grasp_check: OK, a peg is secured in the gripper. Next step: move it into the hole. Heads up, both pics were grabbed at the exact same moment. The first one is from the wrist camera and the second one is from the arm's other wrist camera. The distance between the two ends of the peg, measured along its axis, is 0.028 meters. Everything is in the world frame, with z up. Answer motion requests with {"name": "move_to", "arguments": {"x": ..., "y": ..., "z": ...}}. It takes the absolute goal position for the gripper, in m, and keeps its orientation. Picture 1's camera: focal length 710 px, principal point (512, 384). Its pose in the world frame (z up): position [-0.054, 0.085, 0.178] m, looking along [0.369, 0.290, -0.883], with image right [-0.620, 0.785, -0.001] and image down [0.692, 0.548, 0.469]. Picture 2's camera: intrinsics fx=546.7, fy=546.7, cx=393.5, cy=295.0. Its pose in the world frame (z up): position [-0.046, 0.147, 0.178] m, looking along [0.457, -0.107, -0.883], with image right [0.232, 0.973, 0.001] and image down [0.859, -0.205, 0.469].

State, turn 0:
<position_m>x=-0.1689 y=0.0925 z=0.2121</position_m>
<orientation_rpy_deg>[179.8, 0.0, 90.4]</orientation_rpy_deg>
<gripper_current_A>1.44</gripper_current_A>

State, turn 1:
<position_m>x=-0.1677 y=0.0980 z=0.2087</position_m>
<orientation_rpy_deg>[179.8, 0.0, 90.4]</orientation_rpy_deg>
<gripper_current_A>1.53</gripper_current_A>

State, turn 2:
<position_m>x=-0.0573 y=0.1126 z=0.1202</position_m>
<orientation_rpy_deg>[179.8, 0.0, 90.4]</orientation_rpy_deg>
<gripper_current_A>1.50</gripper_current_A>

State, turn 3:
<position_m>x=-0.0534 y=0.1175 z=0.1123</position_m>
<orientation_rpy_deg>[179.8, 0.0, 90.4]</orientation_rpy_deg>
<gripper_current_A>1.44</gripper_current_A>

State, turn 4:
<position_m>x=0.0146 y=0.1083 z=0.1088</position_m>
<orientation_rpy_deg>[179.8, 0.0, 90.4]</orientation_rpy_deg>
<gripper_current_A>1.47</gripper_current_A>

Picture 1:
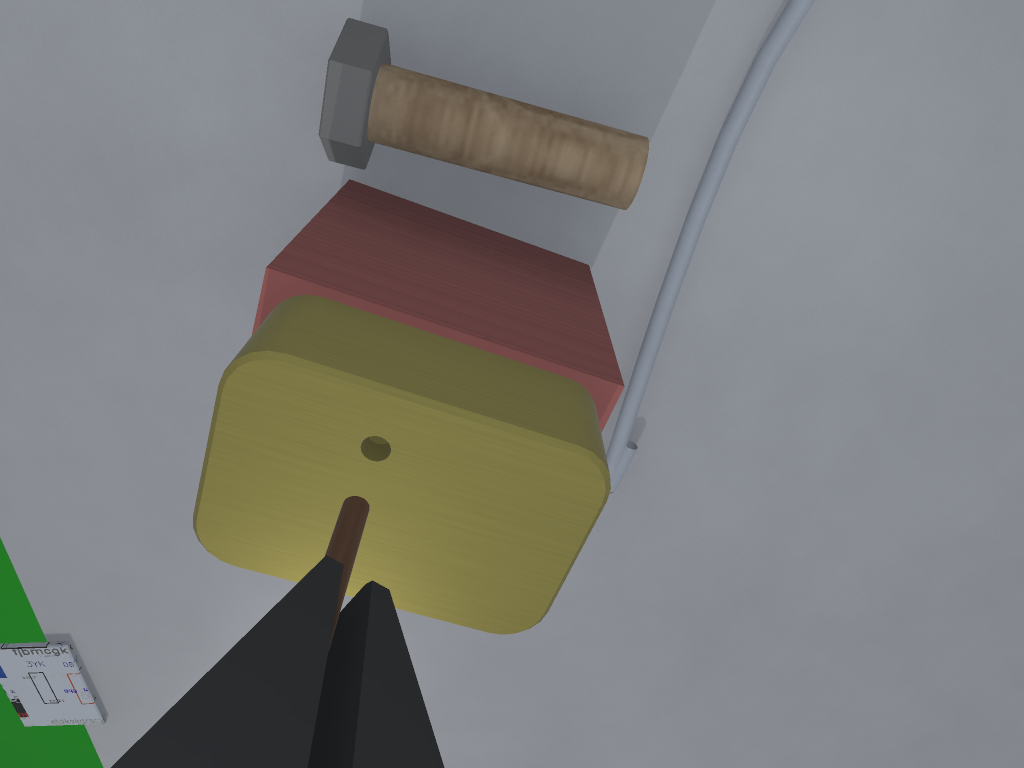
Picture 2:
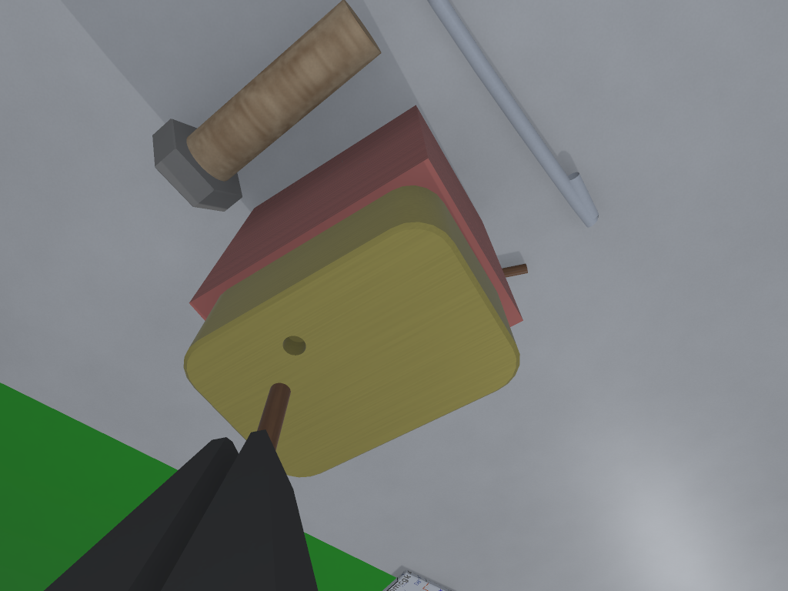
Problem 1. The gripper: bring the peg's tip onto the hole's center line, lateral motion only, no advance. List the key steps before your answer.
Now at x=0.0146 y=0.1083 z=0.1088
Move by x=-0.0001 y=0.0002 z=0.0000
x: 0.0146 - 0.0001 = 0.0145
y: 0.1083 + 0.0002 = 0.1085
z: 0.1088 + 0.0000 = 0.1088
=> {"name": "move_to", "arguments": {"x": 0.0145, "y": 0.1085, "z": 0.1088}}

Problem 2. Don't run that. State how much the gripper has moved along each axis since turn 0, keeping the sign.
x=0.1835 y=0.0158 z=-0.1033

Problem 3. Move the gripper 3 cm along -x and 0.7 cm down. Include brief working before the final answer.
Now at x=0.0146 y=0.1083 z=0.1088
Move by x=-0.0300 y=0.0000 z=-0.0070
x: 0.0146 - 0.0300 = -0.0154
y: 0.1083 + 0.0000 = 0.1083
z: 0.1088 - 0.0070 = 0.1018
=> {"name": "move_to", "arguments": {"x": -0.0154, "y": 0.1083, "z": 0.1018}}
